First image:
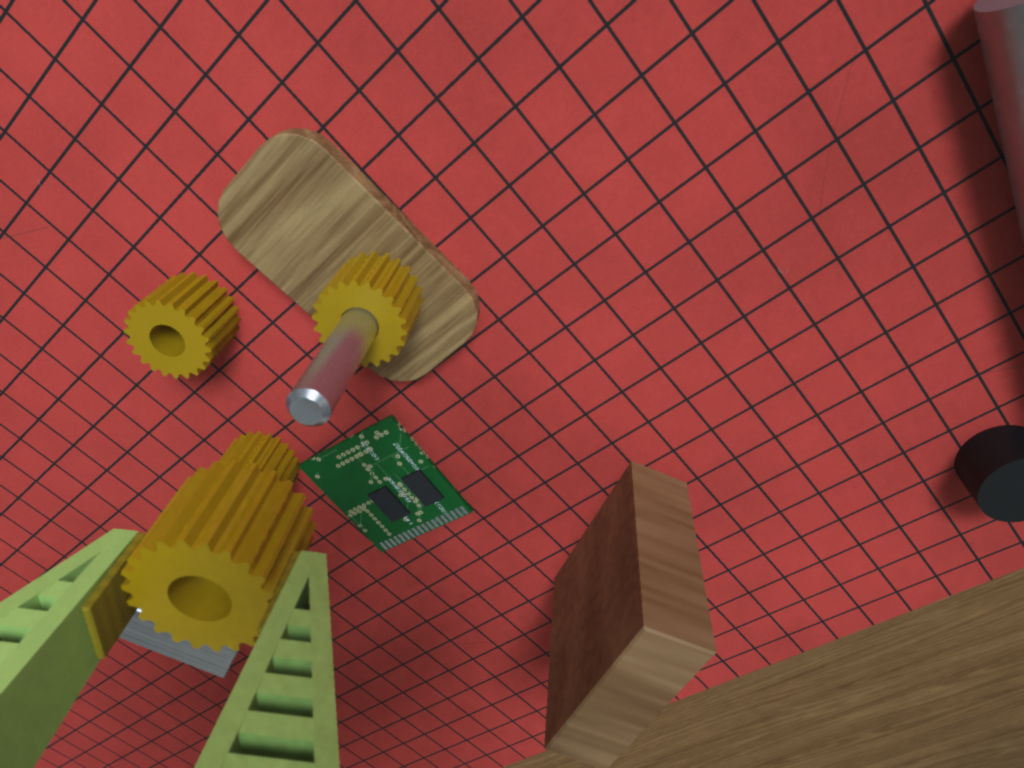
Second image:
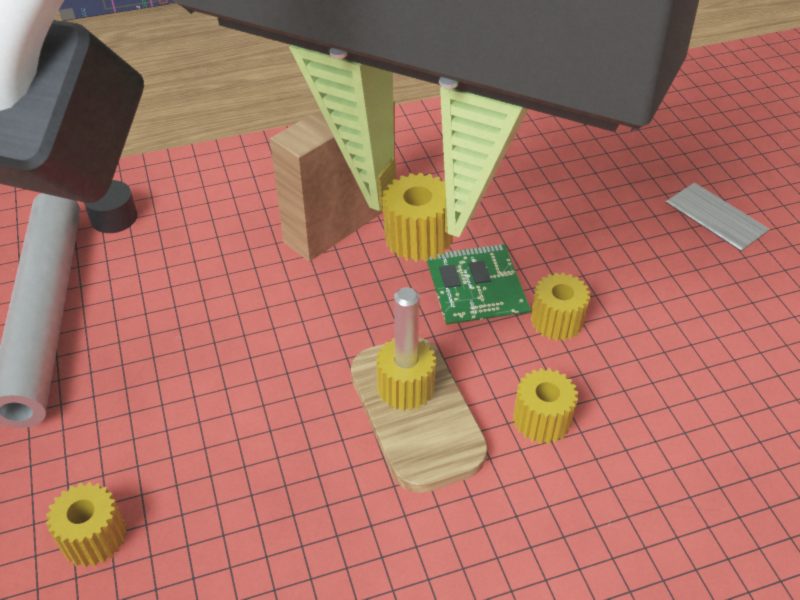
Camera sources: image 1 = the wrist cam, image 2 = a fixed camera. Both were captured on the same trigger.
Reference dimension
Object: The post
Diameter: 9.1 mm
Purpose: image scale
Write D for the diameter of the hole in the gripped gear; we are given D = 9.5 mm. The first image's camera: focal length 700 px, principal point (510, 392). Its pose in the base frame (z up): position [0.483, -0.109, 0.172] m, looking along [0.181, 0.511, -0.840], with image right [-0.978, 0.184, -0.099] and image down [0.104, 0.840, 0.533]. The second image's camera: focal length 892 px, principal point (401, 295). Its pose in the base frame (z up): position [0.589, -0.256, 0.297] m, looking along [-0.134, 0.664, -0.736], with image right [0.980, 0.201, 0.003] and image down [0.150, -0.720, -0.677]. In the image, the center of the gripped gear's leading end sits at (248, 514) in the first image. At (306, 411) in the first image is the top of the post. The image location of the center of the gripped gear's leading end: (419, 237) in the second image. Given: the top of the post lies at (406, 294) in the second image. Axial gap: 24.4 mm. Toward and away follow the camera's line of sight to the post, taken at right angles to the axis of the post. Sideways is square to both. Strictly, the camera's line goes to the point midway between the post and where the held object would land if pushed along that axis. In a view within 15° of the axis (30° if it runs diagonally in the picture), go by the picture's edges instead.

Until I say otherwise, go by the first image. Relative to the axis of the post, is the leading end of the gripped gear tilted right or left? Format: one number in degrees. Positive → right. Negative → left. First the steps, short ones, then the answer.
Leading end at (248, 514)
10 mm back along its center line: (224, 556)
If it were straight, that would be at (222, 557)
The difference has a component of 1.1 px right
At about 6.49 px/mm, that's 1.1 / 6.49 = 0.2 mm
Its tail end leans asin(0.2 / 10) = 1° that way, so its leading end points left
=> -1
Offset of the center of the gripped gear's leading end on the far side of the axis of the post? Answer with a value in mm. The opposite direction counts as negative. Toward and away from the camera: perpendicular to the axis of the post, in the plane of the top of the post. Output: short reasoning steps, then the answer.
The first image: leading end at (248, 514), post at (306, 411)
The second image: leading end at (419, 237), post at (406, 294)
Let g be the gap along the axis, d the offset away from the first image's camera, and s the offset to the right in the first image
s ≈ 0.9 mm
In the first image it looks 19.9 mm out along the axis: 0.64 g + 0.76 d = 19.9
In the second image it looks 4.0 mm across the axis (right is positive): 0.82 d - 0.57 s = 4.0
Solving: g = 24.6 mm, d = 5.5 mm
=> 5.5
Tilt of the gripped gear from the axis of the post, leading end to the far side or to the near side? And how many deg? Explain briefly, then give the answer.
Leading end at (248, 514)
10 mm back along its center line: (224, 556)
If it were straight, that would be at (222, 557)
The difference has a component of 1.7 px to the near side
At about 4.15 px/mm, that's 1.7 / 4.15 = 0.4 mm
Its tail end leans asin(0.4 / 10) = 2° that way, so its leading end points to the far side
=> 2° to the far side
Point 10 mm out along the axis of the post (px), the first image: (287, 441)
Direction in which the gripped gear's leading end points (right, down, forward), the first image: [0.06, -0.51, 0.86]
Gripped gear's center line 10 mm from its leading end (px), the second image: (418, 215)
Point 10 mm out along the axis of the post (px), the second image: (407, 274)
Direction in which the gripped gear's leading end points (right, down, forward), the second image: [0.04, 0.67, 0.74]
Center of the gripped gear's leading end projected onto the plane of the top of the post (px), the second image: (418, 286)
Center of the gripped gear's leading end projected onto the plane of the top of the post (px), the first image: (298, 432)
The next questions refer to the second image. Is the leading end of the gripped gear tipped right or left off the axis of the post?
Right
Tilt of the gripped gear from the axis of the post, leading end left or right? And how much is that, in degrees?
3° right
